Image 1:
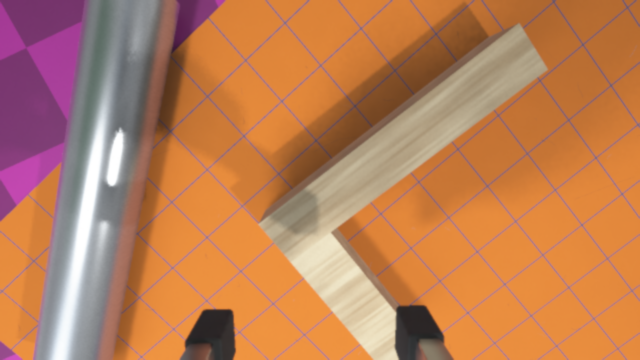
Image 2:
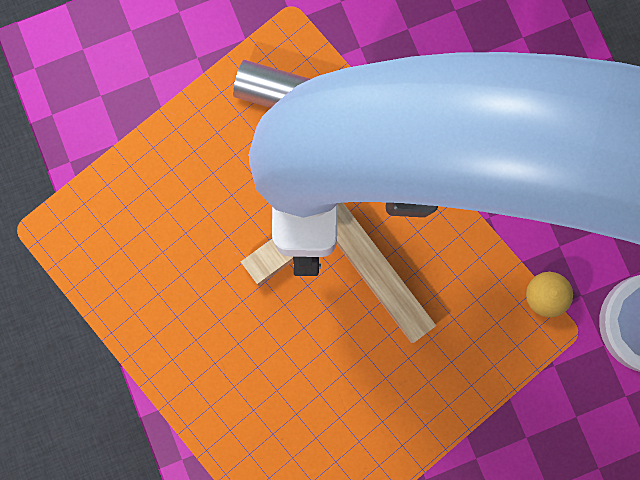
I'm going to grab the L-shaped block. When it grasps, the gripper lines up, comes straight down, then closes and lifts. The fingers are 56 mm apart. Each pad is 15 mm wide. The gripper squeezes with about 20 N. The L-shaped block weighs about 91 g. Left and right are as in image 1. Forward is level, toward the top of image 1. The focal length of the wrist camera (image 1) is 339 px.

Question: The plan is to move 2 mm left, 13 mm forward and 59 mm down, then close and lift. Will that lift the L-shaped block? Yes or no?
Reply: Yes

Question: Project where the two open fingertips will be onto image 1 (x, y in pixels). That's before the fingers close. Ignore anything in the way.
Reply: (255, 236) and (364, 235)

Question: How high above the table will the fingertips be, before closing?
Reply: 19 mm

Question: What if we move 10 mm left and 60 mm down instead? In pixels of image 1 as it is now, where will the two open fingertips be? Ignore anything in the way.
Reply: (241, 260) and (348, 259)

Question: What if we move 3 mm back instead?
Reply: (235, 340) and (394, 337)

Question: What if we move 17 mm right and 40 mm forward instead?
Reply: (282, 221) and (451, 218)
